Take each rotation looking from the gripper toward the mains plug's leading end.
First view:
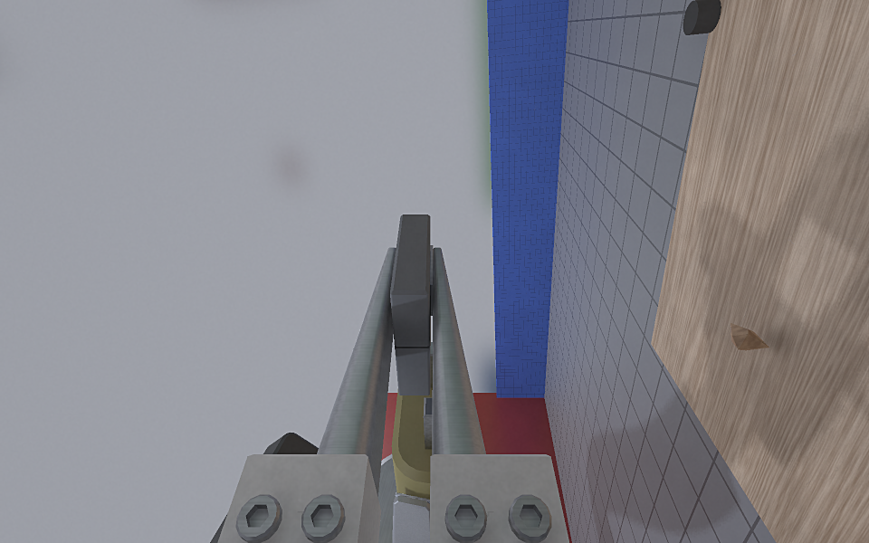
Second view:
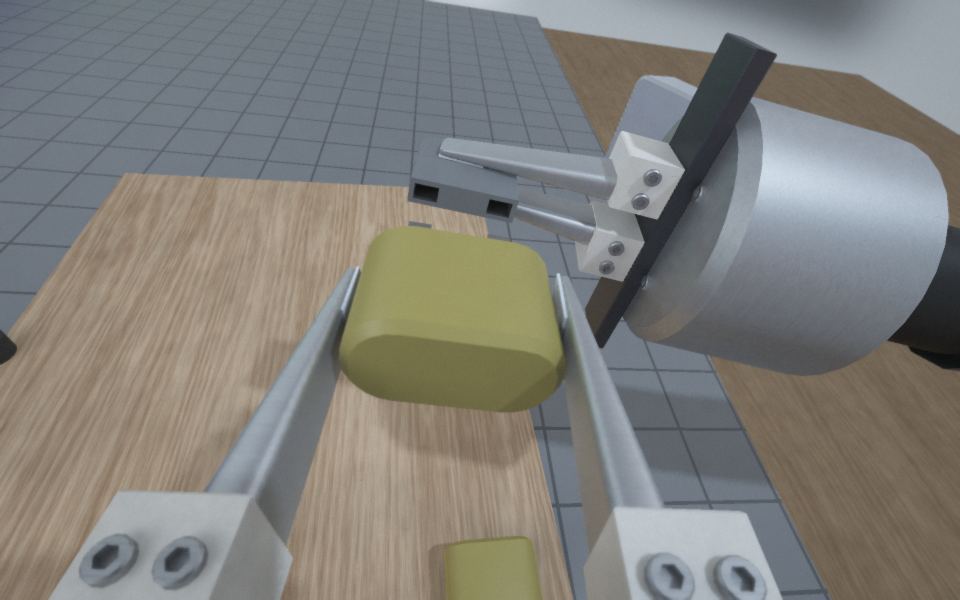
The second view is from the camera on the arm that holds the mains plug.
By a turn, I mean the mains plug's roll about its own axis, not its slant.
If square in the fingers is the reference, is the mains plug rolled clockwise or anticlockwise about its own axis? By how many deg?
clockwise, 10°
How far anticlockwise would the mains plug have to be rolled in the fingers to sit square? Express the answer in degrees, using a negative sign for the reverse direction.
10
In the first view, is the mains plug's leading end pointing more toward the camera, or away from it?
toward
